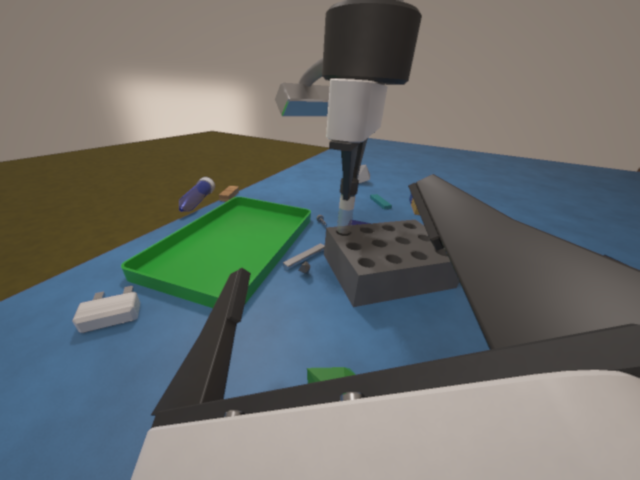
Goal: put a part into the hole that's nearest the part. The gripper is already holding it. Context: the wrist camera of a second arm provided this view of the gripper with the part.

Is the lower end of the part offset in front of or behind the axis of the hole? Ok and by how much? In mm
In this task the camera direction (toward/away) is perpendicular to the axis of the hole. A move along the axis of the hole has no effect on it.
Hard to tell from this view: somewhere between 7 mm in front and 3 mm behind. A closer look or another angle would help.
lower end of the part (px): (343, 230)
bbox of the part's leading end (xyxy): [337, 228, 349, 234]
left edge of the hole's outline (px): (336, 231)
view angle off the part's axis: 61.8°
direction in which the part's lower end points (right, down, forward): [-0.06, 0.86, 0.51]
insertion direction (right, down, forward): [-0.06, 0.86, 0.51]
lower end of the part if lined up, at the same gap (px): (343, 230)
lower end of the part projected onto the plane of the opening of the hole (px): (343, 232)
